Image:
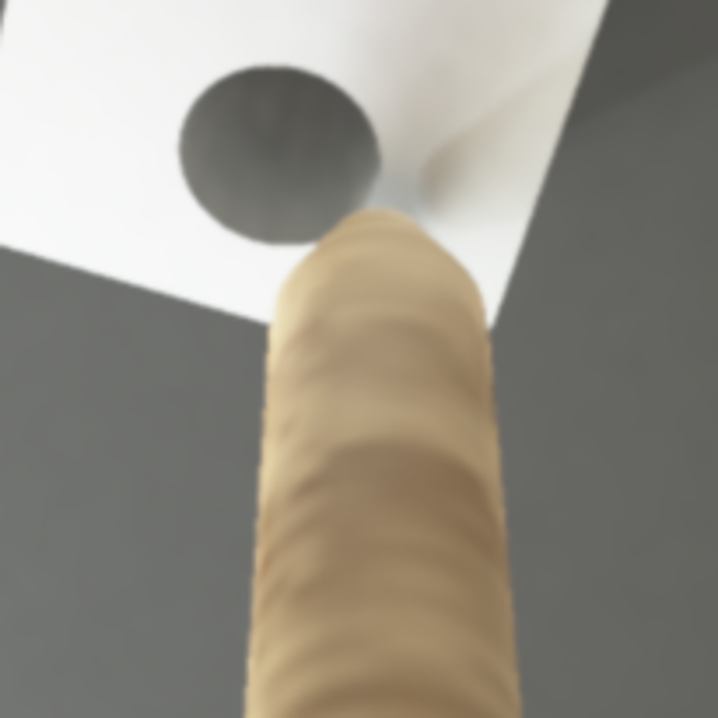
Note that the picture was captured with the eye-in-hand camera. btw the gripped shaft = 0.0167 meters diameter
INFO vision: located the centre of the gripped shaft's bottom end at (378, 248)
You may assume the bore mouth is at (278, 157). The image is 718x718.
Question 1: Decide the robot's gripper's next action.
Tilt the gripped shaft's tail end 7 deg to the left and 3 deg toward the viewer, pivoting on its leading end. Move the gripped shaft 9.8 mm to the left and 3.7 mm toward the viewer. Then push it straight in.
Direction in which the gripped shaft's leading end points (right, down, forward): [0.01, -0.50, 0.86]
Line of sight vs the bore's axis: 29 deg
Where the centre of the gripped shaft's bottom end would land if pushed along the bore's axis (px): (383, 226)
